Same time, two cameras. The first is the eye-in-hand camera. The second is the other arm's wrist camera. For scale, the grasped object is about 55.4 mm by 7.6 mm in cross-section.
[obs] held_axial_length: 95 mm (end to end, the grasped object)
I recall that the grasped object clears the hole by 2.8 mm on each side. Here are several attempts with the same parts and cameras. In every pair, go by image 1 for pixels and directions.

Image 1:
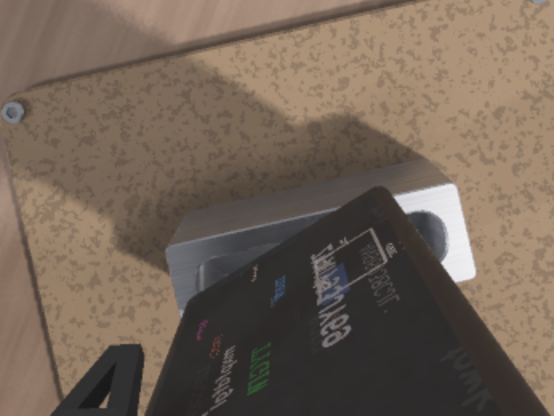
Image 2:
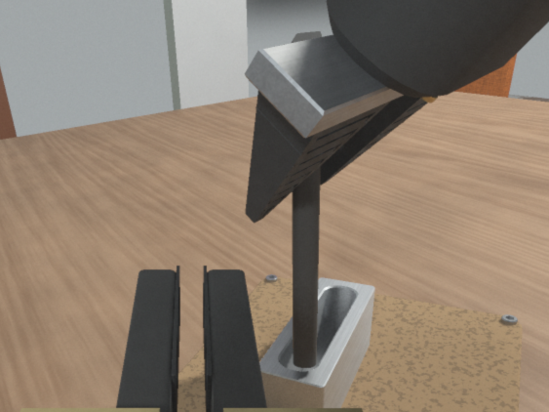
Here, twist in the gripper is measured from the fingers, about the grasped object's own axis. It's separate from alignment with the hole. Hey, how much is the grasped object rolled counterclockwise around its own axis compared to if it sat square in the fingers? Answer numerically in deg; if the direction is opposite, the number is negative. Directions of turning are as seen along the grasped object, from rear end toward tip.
+29
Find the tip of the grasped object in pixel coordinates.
[291, 256]
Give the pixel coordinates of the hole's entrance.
[320, 262]

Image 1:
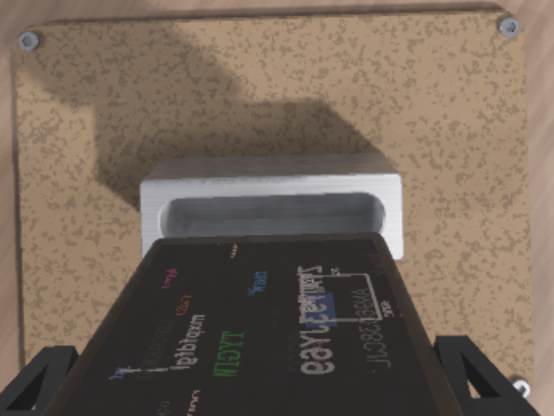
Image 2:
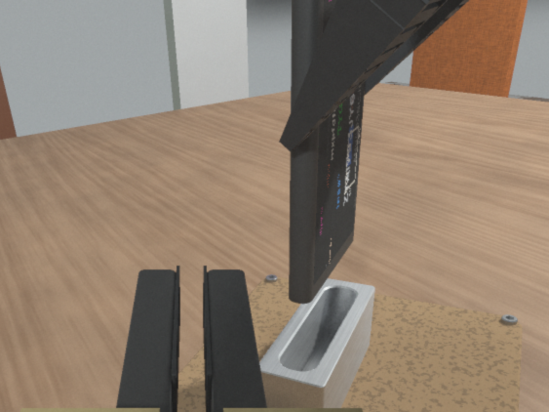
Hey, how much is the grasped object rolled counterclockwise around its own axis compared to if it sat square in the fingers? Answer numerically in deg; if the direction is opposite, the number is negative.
0
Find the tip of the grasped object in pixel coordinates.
[268, 251]
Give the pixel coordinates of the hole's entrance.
[271, 220]

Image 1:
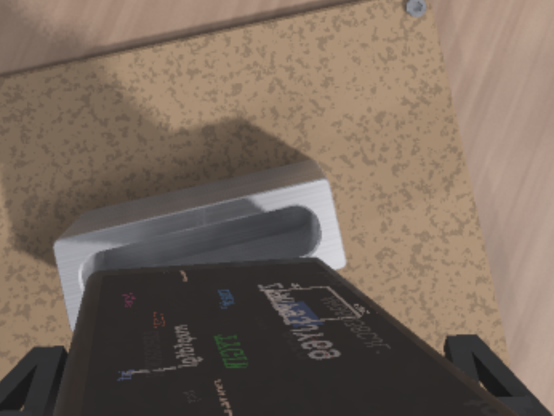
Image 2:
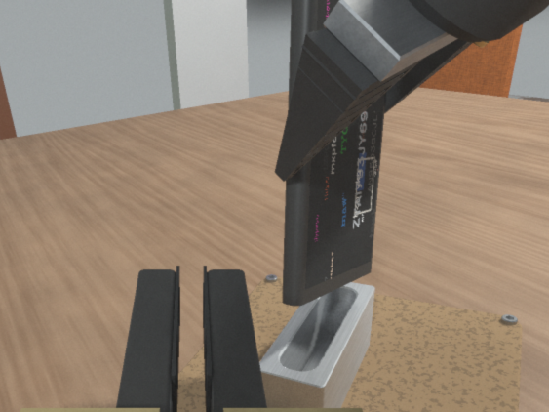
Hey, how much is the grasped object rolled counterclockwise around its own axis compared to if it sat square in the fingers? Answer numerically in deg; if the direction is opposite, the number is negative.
-2
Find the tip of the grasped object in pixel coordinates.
[210, 280]
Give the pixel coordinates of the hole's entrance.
[201, 254]

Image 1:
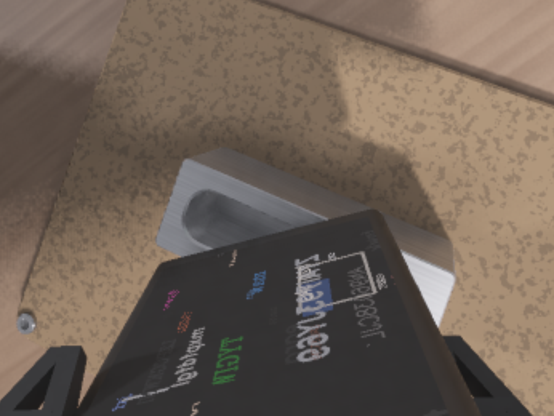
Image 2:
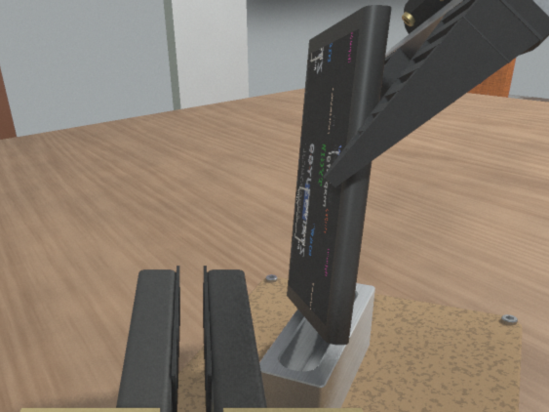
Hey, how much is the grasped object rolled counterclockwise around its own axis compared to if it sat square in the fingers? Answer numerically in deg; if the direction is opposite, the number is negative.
+13
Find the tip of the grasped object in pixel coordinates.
[270, 251]
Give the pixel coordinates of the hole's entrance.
[296, 258]
